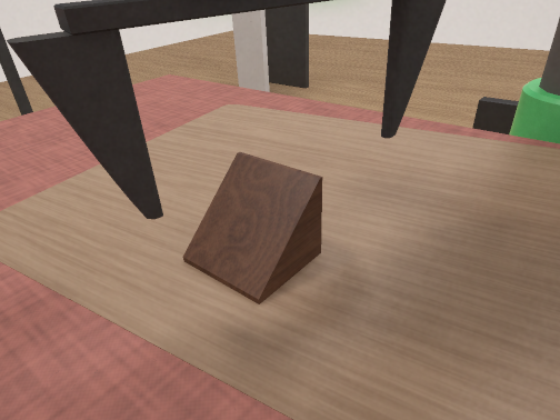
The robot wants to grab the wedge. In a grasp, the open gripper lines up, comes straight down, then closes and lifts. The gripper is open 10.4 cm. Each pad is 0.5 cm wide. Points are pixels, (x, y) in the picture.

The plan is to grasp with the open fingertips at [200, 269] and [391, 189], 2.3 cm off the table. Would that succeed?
No.
